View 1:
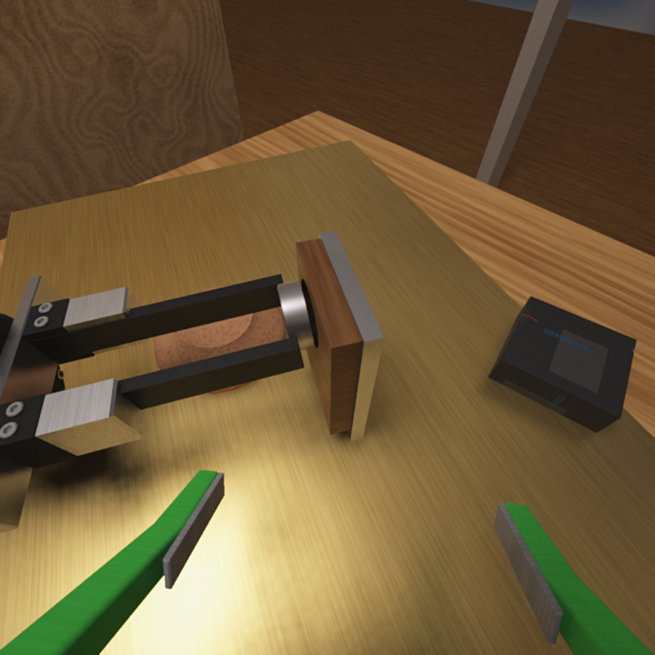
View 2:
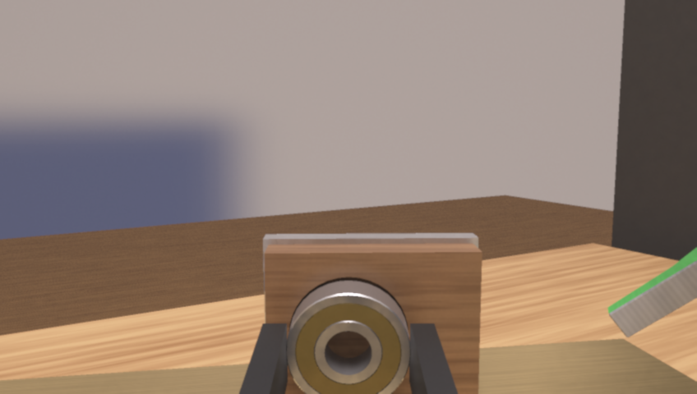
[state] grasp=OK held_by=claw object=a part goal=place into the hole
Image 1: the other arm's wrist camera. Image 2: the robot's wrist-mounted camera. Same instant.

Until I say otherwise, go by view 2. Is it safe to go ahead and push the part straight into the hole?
No. Tilt the part's back end 2 degrees right and 4 degrees to the near side, pivoting on its leading end. Then guide it straight in.
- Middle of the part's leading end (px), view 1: (306, 314)
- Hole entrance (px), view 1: (309, 313)
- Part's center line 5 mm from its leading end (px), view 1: (295, 316)
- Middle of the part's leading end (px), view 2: (348, 336)
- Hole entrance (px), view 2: (348, 335)
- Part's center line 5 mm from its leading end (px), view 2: (348, 345)
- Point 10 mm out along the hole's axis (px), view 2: (349, 349)
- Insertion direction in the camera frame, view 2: [-0.02, -0.13, 0.99]
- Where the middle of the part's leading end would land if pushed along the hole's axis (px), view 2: (348, 335)
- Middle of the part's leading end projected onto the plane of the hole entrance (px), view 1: (309, 313)
